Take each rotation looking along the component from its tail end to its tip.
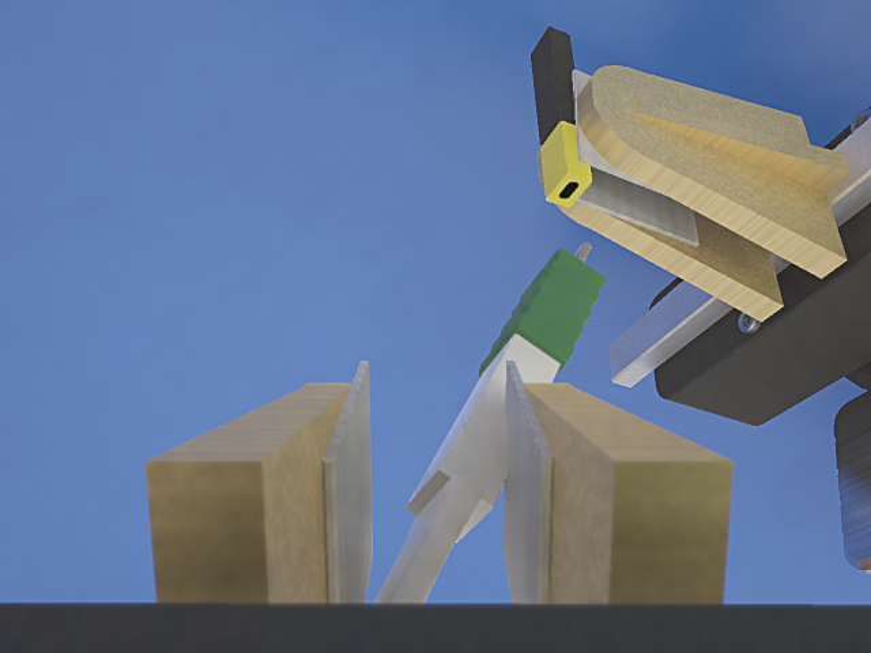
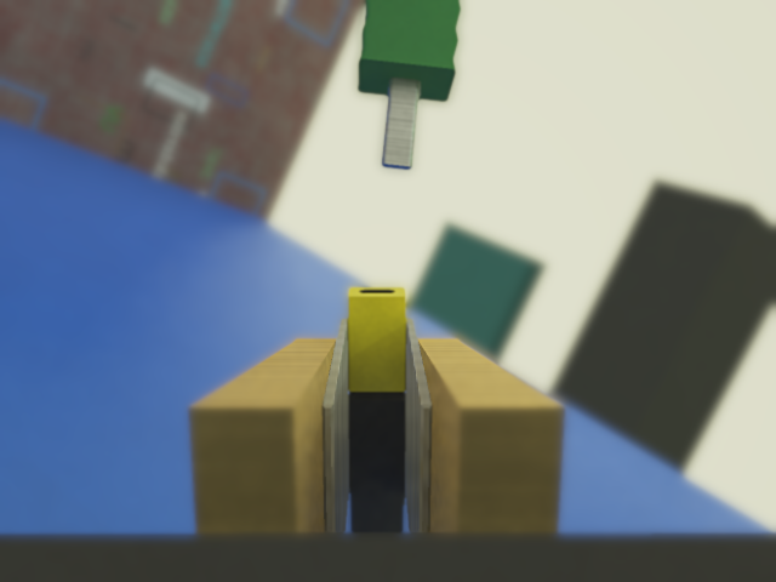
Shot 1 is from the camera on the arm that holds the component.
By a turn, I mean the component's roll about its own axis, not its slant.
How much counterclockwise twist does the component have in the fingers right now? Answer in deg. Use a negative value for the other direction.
-27

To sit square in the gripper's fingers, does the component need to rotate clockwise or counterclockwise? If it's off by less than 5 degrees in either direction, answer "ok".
Counterclockwise
